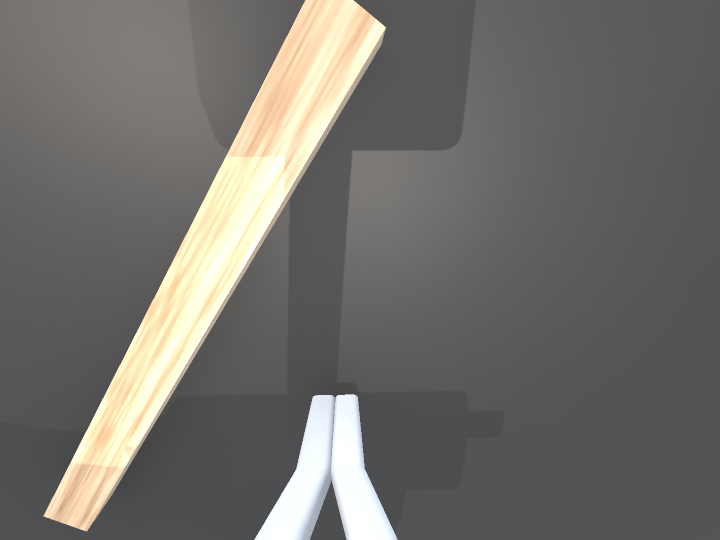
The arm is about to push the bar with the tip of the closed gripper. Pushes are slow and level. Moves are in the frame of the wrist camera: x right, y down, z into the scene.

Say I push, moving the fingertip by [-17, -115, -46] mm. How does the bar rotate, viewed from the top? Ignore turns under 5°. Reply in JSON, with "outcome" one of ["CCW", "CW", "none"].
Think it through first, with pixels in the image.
The push goes from [335, 404] to [257, 26].
In the image, it goes mostly up.
The center of mass is at [177, 328].
The push's line passes right of the center of mass.
Pushing up, right of the center of mass, turns it counterclockwise.
Answer: {"outcome": "CCW"}

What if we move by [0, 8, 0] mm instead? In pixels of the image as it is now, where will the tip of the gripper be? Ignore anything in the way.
[335, 425]
